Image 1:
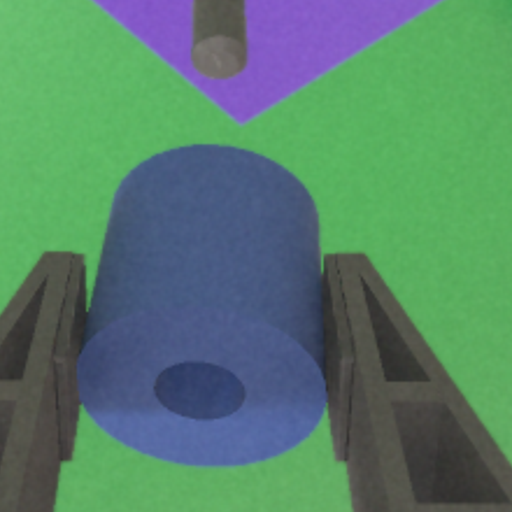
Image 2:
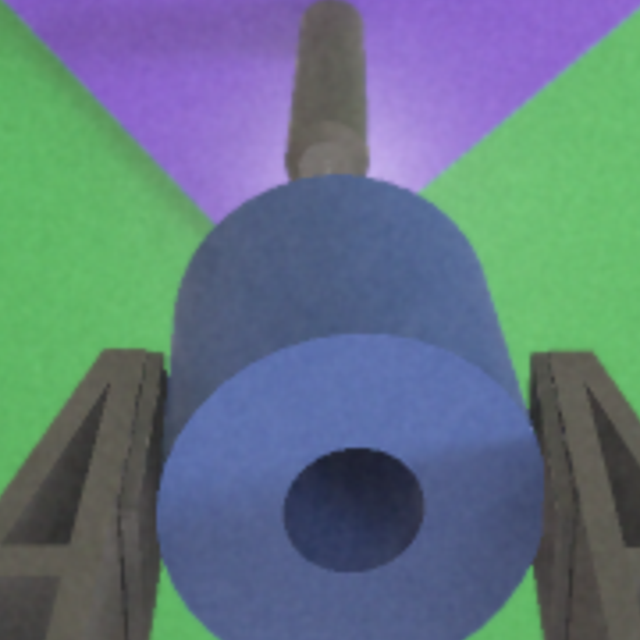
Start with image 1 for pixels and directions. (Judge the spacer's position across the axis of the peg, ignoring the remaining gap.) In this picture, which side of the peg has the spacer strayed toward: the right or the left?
It has strayed toward the left.
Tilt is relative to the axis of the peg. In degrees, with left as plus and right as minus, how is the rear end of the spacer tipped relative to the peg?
+4°
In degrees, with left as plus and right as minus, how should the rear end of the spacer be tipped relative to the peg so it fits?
-4°
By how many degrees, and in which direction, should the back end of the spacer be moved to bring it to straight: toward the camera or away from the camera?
3°, away from the camera
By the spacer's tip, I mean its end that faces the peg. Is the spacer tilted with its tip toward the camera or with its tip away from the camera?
It's tilted 3° with its tip away from the camera.
